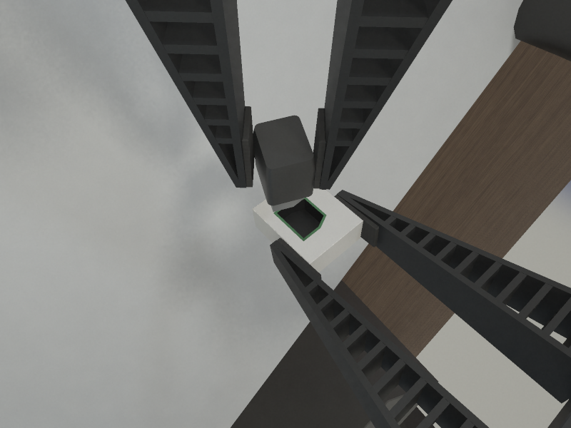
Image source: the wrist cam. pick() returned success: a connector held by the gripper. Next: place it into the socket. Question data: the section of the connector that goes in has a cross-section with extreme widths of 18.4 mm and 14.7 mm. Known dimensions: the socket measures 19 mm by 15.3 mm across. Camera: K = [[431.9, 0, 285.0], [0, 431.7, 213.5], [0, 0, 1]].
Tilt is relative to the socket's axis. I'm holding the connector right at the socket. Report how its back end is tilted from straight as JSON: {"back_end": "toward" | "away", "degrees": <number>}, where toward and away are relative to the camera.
{"back_end": "toward", "degrees": 8}

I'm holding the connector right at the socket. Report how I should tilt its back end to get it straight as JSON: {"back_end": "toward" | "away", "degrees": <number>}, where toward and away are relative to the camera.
{"back_end": "away", "degrees": 8}

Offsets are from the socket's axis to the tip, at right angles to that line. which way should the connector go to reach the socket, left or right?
right

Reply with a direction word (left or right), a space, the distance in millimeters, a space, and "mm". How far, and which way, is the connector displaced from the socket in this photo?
left 7.3 mm

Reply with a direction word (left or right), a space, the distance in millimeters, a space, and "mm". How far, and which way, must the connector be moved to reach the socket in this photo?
right 7.3 mm

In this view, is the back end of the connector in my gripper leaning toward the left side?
No

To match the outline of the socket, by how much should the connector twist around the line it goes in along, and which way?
Anticlockwise, 25°.

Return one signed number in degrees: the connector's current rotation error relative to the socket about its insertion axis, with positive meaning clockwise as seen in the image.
25

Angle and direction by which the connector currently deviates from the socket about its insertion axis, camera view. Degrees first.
25° clockwise

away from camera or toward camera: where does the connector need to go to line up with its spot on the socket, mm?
away from camera, 2.1 mm
